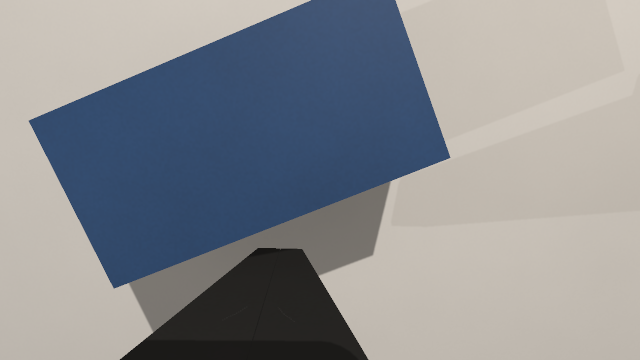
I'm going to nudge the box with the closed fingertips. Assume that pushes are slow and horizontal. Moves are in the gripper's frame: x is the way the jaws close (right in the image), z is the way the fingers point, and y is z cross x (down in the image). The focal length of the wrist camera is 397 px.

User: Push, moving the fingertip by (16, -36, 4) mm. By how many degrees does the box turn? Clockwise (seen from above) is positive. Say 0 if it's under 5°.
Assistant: -22
